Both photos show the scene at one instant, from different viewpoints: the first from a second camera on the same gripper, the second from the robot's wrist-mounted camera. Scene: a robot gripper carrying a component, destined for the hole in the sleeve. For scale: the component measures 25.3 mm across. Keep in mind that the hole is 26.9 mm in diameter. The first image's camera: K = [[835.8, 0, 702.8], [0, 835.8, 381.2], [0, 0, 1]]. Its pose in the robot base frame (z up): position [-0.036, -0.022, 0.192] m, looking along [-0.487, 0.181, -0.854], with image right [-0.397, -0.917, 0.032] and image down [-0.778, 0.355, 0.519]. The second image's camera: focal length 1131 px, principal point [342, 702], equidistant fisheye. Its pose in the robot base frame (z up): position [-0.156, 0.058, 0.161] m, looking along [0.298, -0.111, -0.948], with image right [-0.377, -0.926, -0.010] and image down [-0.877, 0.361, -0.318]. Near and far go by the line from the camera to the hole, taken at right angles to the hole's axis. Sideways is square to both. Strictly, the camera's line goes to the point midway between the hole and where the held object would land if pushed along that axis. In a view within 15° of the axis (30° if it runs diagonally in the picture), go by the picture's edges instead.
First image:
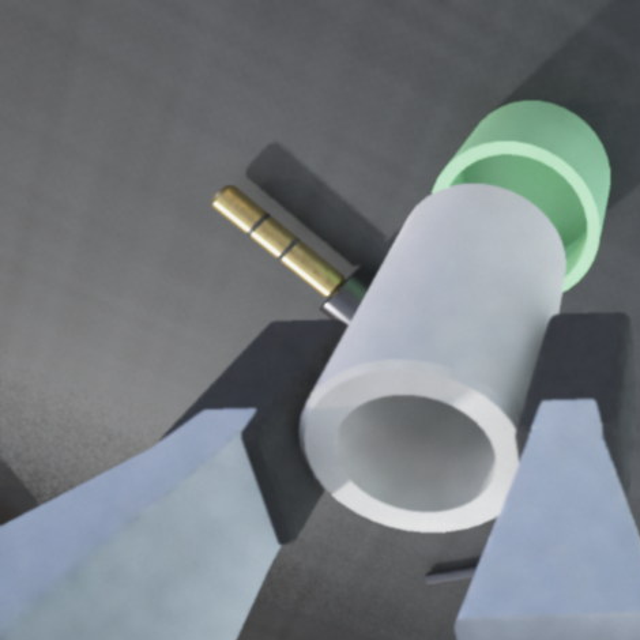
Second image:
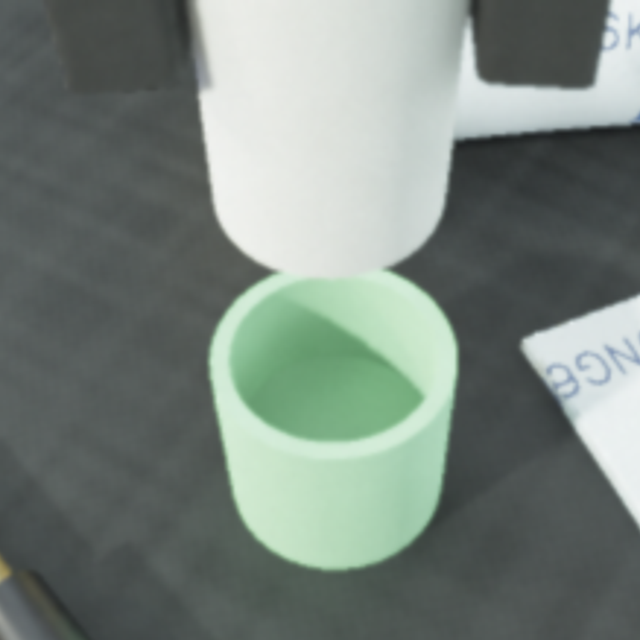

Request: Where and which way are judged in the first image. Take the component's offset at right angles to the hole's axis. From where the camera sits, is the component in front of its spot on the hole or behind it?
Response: in front
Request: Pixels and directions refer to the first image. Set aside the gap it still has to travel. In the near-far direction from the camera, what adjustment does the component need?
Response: Move it farther from the camera.
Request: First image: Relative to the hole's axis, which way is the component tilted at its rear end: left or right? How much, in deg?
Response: Right, 3 deg
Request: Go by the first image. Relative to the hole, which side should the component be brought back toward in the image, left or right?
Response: Right
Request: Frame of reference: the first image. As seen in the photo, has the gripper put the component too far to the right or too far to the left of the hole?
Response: It has put it too far to the left.
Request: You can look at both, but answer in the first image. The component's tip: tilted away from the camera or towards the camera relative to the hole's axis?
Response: Towards
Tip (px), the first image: [484, 260]
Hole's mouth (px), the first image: [515, 225]
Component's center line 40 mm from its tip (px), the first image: [429, 419]
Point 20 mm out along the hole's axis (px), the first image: [495, 269]
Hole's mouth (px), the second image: [333, 354]
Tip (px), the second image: [329, 187]
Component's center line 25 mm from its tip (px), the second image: [328, 23]
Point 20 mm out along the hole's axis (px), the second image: [330, 252]
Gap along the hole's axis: 26.3 mm
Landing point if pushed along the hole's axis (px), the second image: [333, 328]
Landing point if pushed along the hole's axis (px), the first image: [511, 203]
